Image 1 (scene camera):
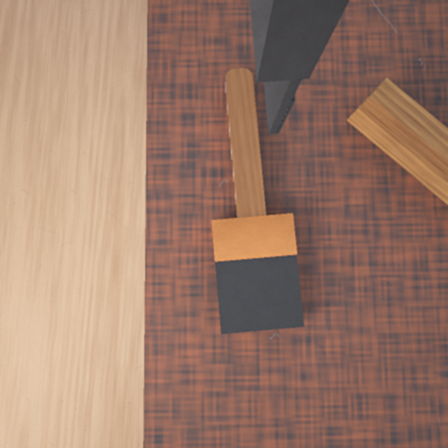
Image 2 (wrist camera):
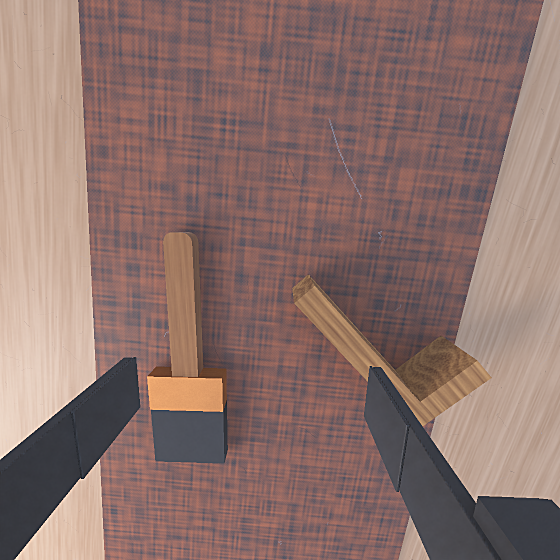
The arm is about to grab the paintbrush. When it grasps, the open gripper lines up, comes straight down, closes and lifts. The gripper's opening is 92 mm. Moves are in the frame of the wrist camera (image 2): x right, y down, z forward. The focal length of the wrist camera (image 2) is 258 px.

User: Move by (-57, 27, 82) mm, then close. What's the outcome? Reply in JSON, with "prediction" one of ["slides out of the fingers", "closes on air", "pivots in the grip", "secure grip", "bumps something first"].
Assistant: {"prediction": "secure grip"}

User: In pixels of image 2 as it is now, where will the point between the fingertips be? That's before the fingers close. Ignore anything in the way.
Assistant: (185, 376)
